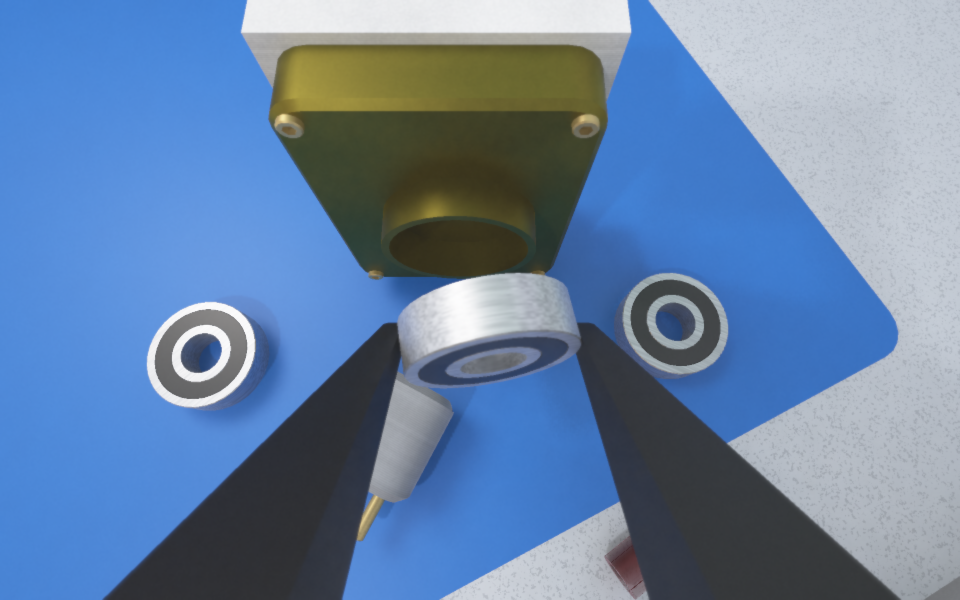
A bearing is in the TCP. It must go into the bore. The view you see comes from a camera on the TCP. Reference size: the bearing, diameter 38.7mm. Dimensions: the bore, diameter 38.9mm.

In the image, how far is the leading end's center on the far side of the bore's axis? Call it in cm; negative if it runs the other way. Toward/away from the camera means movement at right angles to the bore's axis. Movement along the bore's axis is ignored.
-2.09
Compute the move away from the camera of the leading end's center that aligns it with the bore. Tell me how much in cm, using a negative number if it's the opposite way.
2.09
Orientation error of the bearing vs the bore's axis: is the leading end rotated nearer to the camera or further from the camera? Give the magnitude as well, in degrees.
further, 5°
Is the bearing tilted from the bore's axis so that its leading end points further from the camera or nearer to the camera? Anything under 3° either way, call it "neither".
further
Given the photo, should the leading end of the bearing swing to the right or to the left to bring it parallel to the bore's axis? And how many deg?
right, 10°
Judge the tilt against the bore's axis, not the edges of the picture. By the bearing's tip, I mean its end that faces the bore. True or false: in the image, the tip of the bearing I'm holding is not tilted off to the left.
False
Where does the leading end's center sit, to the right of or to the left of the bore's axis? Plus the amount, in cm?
right, 0.63 cm
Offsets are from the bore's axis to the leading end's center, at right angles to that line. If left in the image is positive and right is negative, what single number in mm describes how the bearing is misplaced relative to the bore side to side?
-6.3 mm
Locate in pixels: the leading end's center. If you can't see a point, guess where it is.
(483, 313)
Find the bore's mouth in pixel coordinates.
(458, 252)
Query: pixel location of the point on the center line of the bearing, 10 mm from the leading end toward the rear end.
(492, 355)
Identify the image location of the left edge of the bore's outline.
(389, 251)
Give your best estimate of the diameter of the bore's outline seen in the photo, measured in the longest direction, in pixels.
139 px
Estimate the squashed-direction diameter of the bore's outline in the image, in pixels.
56 px
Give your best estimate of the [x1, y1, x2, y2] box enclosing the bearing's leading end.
[397, 273, 568, 342]
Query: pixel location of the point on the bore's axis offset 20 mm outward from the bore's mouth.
(457, 320)
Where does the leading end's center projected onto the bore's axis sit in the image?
(457, 334)
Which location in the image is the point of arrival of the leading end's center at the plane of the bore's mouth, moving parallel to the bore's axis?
(483, 217)
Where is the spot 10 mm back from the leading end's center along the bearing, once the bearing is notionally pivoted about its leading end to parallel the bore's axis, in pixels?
(483, 356)
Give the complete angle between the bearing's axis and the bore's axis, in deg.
11°
